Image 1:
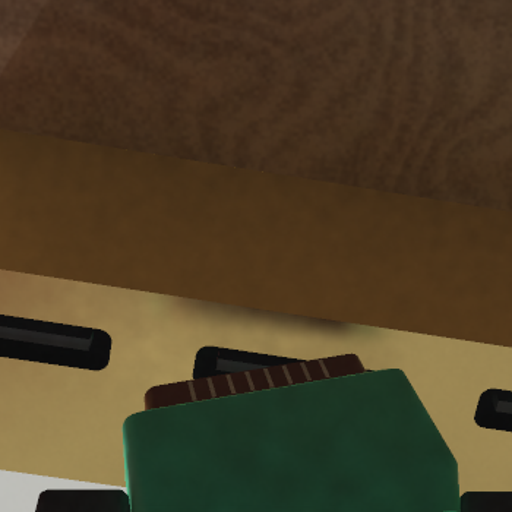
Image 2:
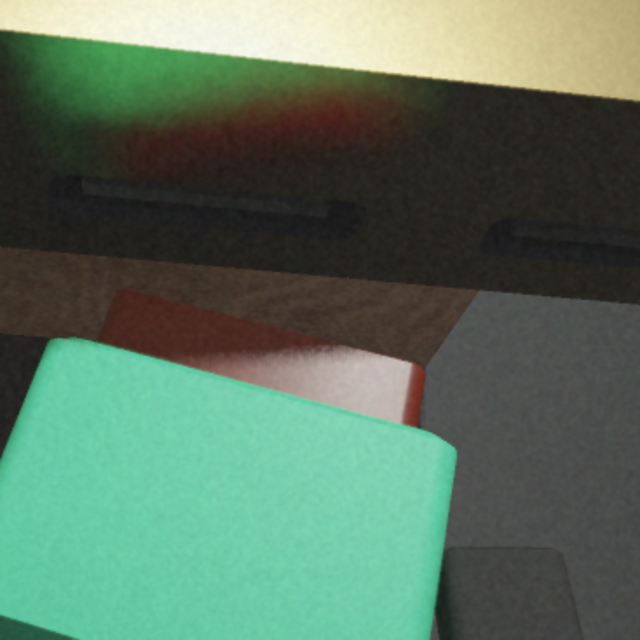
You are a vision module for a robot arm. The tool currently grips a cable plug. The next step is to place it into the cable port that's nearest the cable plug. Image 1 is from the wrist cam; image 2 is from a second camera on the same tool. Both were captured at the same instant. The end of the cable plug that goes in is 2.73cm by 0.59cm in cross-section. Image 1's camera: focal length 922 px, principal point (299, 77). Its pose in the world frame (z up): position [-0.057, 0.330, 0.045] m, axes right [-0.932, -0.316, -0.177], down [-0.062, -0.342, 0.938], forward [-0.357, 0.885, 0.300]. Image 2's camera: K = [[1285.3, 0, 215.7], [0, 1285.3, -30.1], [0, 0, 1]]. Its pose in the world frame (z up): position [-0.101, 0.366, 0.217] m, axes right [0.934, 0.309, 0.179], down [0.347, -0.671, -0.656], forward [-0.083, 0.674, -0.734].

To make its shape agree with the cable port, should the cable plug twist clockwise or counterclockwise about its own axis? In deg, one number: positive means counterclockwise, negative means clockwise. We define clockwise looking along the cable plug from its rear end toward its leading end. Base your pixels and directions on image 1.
-9
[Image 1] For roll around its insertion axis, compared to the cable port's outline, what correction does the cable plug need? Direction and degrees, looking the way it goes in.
Clockwise 9°
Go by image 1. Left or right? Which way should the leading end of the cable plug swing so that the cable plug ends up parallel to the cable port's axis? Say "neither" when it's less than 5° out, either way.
Right
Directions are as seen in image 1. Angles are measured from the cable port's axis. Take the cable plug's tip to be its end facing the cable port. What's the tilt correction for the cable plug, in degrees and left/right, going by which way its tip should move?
16° right
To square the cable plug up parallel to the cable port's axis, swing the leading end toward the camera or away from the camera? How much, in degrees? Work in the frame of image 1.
Away, 3°
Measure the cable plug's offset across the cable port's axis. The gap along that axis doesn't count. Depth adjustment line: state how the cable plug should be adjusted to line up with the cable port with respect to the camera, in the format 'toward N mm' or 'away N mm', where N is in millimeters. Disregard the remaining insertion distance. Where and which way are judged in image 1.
away 6 mm
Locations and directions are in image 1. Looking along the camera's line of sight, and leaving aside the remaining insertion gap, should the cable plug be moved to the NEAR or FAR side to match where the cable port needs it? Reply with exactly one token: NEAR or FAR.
FAR
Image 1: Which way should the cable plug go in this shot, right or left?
It should go right.
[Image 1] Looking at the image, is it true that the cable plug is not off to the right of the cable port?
Yes
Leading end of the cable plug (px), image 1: (254, 387)
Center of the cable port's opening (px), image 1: (295, 379)
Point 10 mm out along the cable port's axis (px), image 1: (296, 428)
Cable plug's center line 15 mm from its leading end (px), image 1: (286, 475)
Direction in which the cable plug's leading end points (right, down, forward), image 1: [-0.27, -0.35, 0.90]
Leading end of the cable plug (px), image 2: (266, 340)
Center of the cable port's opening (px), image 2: (207, 208)
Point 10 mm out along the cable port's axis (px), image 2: (206, 314)
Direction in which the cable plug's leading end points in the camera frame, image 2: [0.27, -0.68, 0.68]
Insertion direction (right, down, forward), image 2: [0.00, -0.75, 0.67]
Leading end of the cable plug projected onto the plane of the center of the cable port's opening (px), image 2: (263, 242)
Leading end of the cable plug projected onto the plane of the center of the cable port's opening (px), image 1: (257, 343)
